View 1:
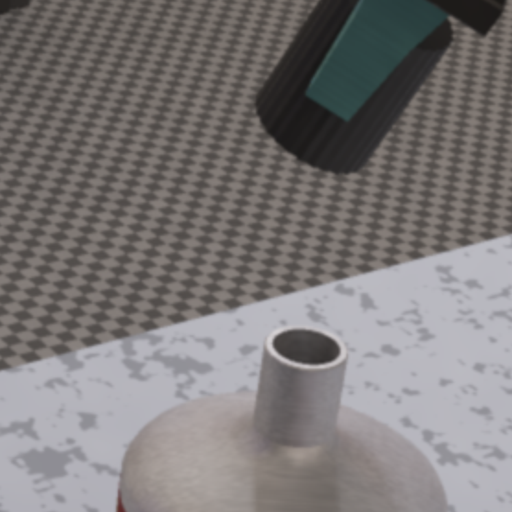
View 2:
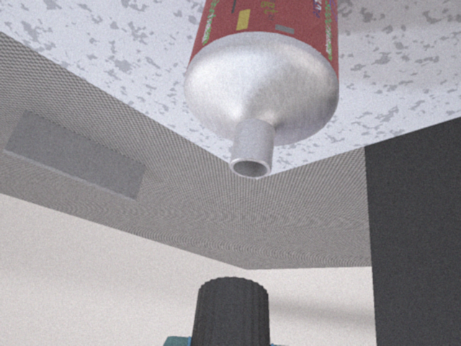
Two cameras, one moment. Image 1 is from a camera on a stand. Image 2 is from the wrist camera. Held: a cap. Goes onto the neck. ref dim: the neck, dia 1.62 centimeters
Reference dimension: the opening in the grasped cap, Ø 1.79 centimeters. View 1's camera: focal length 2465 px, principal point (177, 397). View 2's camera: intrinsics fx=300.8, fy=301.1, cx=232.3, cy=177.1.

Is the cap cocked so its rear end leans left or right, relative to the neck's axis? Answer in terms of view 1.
Right
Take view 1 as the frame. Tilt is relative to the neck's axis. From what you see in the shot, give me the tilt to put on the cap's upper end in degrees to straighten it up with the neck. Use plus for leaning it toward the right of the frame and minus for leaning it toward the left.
-23°
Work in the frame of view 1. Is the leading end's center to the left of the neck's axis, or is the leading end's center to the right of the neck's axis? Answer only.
Left
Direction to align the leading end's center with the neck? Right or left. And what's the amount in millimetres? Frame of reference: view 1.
5.3 mm right
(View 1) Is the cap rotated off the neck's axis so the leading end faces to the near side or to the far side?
Far side
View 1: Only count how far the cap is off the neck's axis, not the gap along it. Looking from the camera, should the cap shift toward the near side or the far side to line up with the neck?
Near side
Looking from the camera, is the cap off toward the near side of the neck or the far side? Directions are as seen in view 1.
Far side
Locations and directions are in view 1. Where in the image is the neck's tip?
(306, 346)
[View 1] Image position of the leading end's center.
(311, 129)
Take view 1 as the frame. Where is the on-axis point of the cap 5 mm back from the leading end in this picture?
(325, 109)
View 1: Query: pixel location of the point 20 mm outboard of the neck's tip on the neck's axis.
(320, 255)
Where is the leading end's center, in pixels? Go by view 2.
(233, 295)
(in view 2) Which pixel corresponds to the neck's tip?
(250, 169)
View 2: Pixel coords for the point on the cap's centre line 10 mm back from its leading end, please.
(231, 326)
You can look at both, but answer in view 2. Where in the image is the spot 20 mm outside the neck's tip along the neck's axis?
(243, 219)
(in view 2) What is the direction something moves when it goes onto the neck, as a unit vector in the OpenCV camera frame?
[0.14, -0.89, 0.43]
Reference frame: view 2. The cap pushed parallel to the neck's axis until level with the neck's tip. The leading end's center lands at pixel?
(248, 175)
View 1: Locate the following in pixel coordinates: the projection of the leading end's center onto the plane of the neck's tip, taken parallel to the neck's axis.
(279, 340)
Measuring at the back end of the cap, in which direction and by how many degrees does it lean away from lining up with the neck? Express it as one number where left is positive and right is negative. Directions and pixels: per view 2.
-4°
